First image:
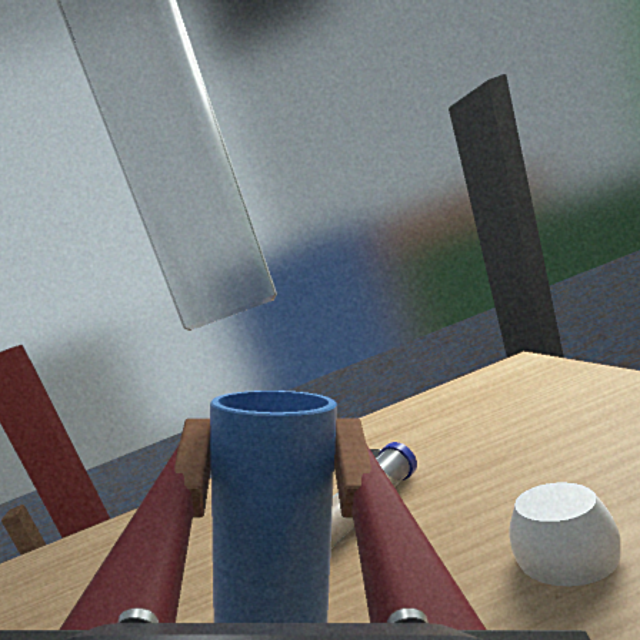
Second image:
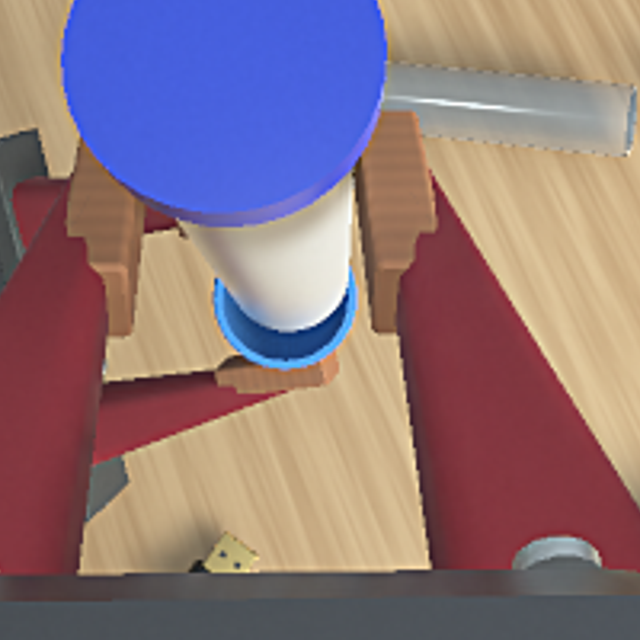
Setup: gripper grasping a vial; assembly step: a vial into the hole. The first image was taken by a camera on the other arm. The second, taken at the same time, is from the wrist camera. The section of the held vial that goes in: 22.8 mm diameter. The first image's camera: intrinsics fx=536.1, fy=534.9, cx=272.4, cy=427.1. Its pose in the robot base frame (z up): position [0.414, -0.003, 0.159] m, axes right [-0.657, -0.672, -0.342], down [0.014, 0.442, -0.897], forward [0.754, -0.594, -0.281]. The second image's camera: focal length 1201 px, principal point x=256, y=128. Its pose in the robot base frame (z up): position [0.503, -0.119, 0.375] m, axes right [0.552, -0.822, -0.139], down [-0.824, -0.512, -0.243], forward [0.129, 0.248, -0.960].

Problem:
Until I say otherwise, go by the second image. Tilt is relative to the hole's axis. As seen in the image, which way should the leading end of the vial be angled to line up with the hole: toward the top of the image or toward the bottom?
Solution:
top
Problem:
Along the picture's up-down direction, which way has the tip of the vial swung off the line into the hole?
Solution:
Downward
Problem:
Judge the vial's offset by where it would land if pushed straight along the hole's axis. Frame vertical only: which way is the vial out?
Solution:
Toward the top
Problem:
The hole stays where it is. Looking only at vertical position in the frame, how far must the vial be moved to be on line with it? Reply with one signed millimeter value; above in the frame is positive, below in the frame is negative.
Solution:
-10.1 mm
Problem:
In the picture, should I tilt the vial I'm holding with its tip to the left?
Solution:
Yes
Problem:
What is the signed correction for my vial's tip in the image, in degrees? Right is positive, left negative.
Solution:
-4.2°
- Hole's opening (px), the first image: x=273, y=400
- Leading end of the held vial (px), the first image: x=231, y=315
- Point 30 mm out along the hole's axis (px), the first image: x=275, y=267
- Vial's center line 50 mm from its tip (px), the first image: x=147, y=87
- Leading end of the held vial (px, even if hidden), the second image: x=288, y=270
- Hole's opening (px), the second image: x=285, y=299
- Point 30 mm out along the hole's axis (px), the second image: x=290, y=337
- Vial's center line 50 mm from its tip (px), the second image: x=273, y=222
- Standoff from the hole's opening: 19.4 mm
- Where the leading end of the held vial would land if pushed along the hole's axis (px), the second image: x=285, y=250
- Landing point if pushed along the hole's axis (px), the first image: x=232, y=398
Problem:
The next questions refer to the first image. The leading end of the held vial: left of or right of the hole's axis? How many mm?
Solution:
Left, 9.7 mm
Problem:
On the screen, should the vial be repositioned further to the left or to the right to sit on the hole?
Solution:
It should be repositioned further to the right.
